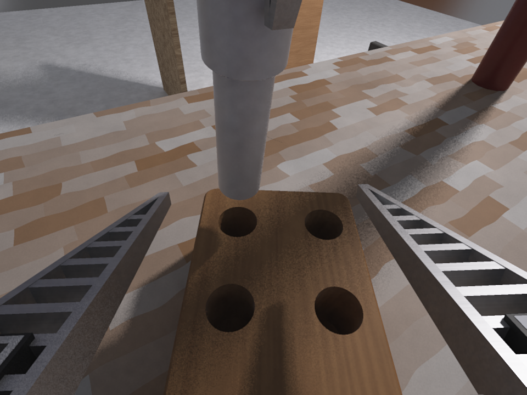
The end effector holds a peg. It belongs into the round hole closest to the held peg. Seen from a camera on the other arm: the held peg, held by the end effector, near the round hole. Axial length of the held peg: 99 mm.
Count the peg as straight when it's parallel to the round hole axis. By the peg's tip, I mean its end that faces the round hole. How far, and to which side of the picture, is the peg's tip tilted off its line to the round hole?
2° to the left

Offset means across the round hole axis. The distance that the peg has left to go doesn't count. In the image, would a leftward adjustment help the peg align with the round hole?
Yes

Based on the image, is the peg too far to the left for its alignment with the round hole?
No

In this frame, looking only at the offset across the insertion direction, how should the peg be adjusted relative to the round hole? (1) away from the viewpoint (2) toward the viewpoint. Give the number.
2

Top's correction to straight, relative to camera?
8° away from the camera.

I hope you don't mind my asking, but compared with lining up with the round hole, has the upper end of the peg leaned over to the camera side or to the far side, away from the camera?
Camera side
